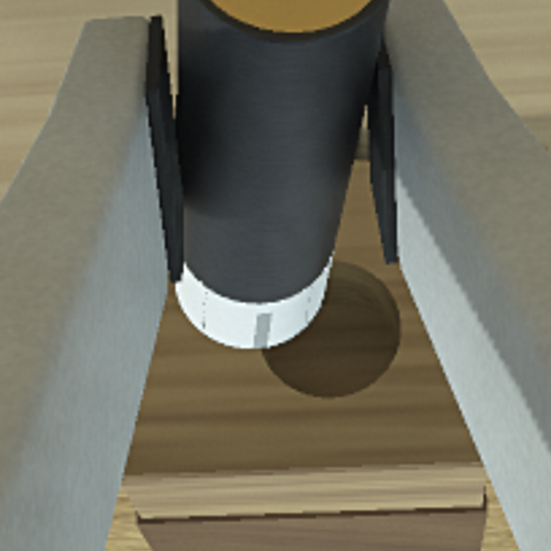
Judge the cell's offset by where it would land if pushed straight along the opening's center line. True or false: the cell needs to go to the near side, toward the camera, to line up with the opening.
False
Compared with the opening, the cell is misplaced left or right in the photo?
Left
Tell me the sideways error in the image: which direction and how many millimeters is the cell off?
Left, 9 mm
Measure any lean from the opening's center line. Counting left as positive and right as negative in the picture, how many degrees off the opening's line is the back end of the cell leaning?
-8.1°
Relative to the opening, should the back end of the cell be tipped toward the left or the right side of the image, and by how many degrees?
Toward the left side, 8.1 degrees
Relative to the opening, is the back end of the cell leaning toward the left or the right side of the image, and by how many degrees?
Toward the right side, 8.1 degrees
